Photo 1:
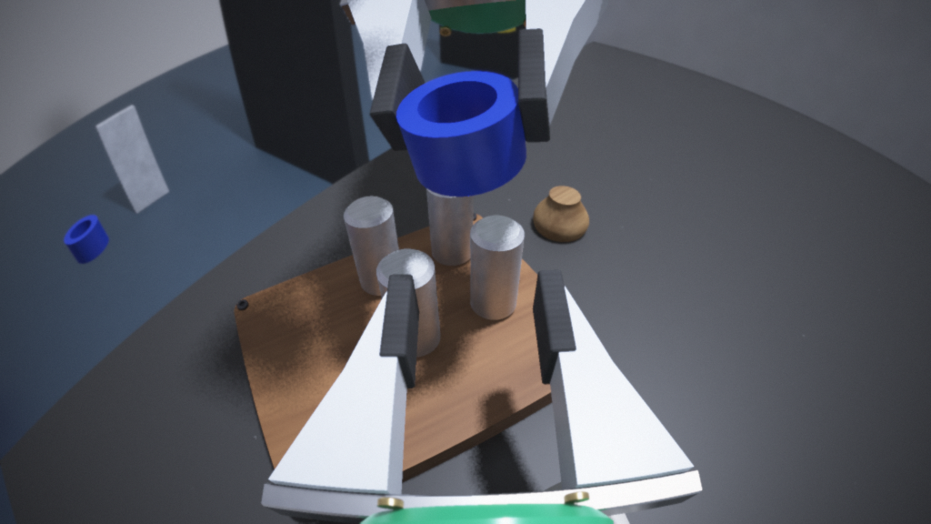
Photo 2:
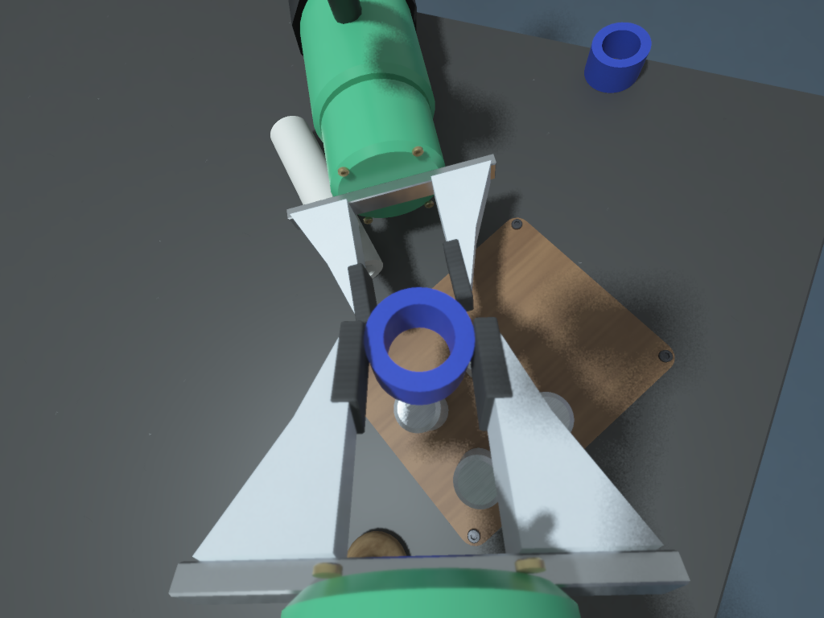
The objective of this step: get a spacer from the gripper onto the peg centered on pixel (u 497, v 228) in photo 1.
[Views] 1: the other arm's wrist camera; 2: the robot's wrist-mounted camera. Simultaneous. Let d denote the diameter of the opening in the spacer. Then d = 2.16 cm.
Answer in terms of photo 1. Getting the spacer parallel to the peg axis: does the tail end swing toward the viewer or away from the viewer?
away

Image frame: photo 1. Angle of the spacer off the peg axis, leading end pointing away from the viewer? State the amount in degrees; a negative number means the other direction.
8

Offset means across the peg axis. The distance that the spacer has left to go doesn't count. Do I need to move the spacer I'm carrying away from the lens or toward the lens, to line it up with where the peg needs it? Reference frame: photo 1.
I need to move it away from the lens.

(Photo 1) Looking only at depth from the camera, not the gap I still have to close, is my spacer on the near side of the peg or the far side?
It's on the near side.

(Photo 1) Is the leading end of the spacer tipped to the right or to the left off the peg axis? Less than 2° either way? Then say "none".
right

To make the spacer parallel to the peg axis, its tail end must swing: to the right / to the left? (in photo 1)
right
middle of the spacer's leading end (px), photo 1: [470, 158]
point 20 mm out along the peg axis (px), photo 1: [499, 184]
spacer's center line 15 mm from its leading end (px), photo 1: [460, 116]
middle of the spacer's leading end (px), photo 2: [419, 356]
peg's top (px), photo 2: [416, 408]
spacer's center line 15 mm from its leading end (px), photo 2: [419, 342]
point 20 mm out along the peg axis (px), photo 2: [408, 407]
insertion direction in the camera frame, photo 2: [0.17, 0.25, 0.95]
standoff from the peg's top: 39.3 mm
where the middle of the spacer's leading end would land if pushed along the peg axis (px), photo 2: [432, 369]
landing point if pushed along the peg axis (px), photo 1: [470, 255]
